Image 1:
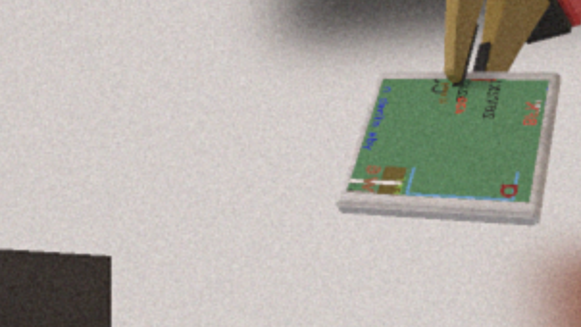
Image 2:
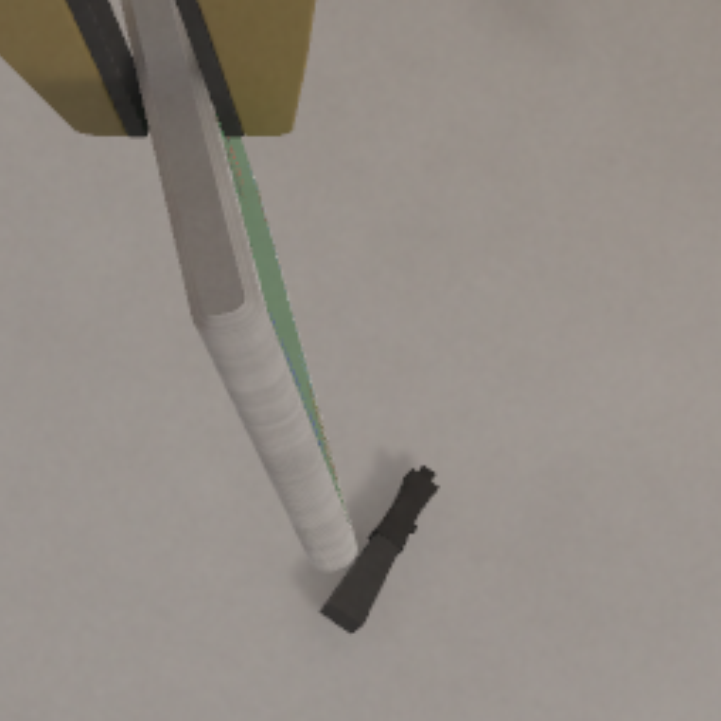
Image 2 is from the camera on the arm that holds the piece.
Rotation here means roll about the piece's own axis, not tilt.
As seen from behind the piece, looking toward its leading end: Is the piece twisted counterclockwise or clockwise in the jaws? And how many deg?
18.9° counterclockwise

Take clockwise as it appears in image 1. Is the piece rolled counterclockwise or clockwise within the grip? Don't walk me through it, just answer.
clockwise
